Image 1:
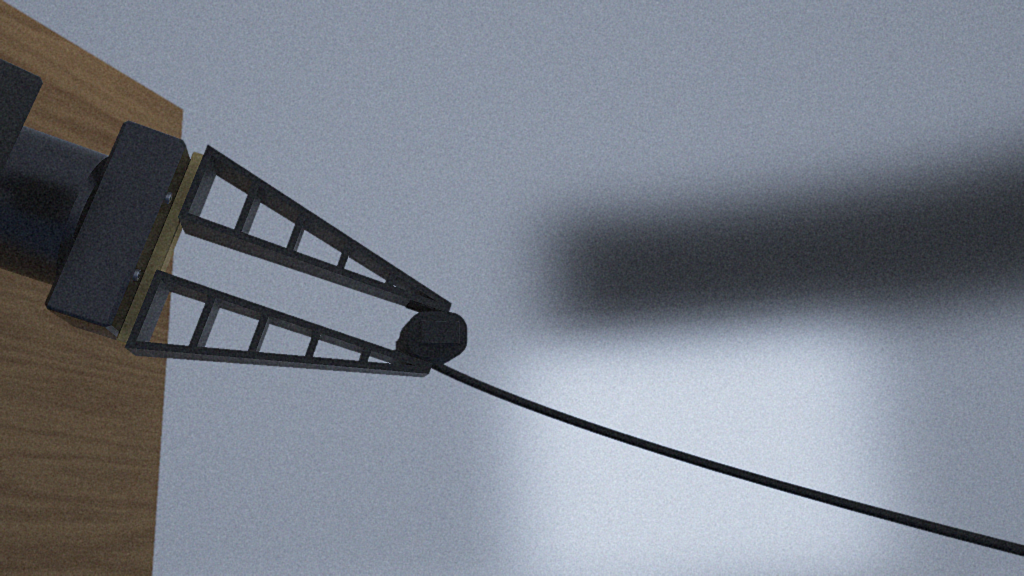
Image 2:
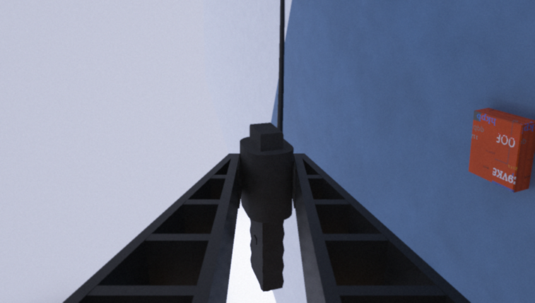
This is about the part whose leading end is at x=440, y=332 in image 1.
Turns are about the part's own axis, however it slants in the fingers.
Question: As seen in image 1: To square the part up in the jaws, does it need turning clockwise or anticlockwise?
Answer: clockwise
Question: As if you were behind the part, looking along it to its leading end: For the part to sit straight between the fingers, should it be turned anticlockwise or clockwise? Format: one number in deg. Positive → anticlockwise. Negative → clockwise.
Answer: 18
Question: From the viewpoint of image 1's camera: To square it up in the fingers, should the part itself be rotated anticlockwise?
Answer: no
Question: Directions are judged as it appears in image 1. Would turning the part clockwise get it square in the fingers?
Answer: yes
